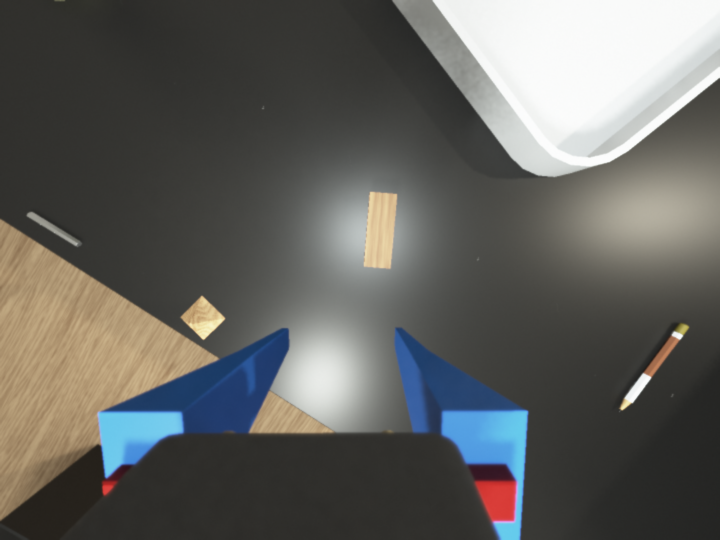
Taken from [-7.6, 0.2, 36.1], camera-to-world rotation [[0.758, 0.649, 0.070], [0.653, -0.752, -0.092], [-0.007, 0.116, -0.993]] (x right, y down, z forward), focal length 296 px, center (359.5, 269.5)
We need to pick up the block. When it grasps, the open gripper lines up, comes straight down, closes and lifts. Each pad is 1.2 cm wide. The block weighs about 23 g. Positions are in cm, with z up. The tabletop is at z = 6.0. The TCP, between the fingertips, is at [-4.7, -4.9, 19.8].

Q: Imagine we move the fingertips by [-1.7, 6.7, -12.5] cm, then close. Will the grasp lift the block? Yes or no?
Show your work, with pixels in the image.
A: Open fingertips: [350, 231] and [413, 230]
Their height above the table: 1.4 cm
Way in: clear.
The fingers overlap it by 0.8 cm from their tips.
Width at the pads: 2.5 cm
Once gripped, the pads press on it head-on.
Weight: about 23 g
Center of mass: [379, 230], 0.1 cm horizontally from the middle of where it's gripped
The pads can hold that.
Answer: Yes

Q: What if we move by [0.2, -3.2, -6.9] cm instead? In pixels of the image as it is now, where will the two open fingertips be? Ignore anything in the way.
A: [286, 339] and [360, 338]

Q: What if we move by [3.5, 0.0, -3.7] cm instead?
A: [341, 351] and [426, 351]
